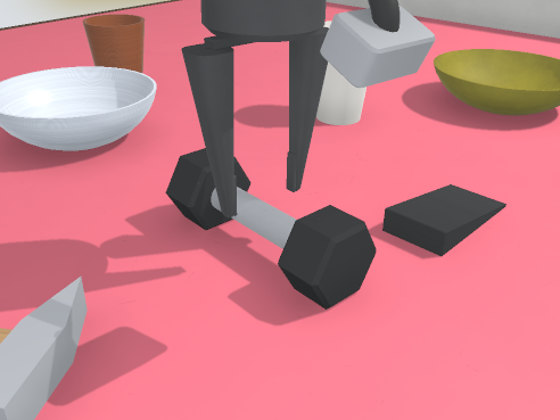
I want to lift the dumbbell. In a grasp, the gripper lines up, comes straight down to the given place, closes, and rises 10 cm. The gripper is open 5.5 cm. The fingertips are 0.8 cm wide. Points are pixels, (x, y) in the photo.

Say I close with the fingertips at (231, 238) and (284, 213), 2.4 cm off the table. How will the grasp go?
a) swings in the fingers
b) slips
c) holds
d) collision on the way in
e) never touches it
c
